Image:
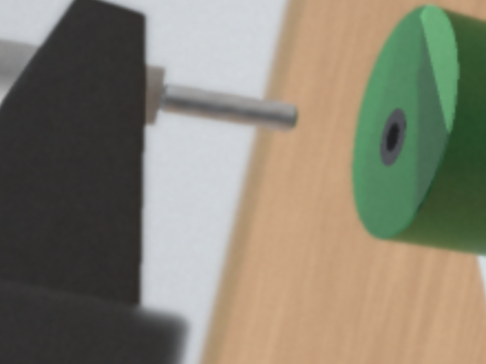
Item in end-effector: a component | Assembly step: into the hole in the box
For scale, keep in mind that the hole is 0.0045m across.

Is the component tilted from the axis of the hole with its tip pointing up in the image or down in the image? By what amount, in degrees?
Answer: Up, 3 degrees
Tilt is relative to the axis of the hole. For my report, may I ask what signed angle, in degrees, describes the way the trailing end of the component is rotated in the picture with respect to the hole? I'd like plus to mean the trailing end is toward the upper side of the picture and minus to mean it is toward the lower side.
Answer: -3°
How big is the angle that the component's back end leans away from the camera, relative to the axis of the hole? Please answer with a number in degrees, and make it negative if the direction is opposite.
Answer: 4
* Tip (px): [295, 119]
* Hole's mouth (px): [392, 137]
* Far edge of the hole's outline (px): [387, 135]
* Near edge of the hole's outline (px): [398, 138]
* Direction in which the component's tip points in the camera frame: [0.92, 0.18, 0.34]
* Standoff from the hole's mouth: 0.0148 m
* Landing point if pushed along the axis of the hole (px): [393, 140]
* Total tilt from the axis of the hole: 5 degrees
